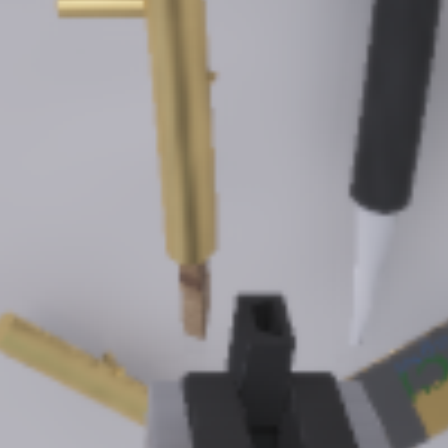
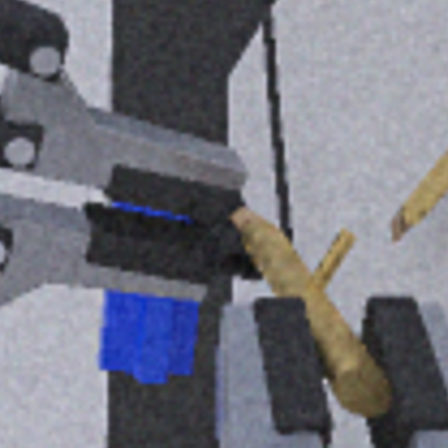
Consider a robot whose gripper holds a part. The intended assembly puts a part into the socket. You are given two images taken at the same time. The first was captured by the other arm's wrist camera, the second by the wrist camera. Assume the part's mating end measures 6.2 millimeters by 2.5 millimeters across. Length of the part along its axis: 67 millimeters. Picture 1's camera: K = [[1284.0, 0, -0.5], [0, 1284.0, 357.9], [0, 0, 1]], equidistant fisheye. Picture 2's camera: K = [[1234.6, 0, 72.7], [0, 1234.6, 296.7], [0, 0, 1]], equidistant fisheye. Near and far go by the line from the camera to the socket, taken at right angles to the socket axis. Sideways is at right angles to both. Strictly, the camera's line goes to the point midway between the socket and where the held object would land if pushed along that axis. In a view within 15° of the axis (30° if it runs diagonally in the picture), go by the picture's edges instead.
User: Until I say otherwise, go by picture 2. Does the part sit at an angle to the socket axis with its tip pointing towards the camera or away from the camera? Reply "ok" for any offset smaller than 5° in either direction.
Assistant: away
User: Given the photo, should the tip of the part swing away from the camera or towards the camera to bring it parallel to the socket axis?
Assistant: towards
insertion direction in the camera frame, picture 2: [-0.07, -0.48, 0.87]
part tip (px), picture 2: [250, 218]
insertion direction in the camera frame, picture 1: [0.00, 0.77, 0.64]
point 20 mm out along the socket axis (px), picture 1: [289, 162]
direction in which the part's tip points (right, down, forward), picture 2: [-0.05, -0.34, 0.94]
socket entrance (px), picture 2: [240, 262]
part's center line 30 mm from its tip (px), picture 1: [181, 85]
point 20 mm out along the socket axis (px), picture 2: [266, 325]
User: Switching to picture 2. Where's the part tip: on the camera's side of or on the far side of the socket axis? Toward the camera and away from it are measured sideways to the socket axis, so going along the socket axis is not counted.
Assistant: camera's side
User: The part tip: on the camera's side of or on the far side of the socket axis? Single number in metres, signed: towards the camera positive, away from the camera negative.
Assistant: 0.007
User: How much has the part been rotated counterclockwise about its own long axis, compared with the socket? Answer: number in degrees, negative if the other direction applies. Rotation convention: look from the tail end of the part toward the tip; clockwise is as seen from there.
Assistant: -14
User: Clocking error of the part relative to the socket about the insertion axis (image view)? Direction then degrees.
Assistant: CW 14 deg
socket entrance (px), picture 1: [265, 318]
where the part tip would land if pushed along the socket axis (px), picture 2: [249, 217]
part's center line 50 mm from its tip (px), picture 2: [327, 335]
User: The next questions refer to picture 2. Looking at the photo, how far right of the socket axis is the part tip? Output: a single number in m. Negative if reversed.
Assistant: 0.004
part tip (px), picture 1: [196, 321]
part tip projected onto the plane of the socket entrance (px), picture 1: [196, 324]
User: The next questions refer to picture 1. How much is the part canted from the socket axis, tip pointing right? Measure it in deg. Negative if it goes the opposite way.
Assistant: 7
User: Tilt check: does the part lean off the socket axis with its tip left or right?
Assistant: right
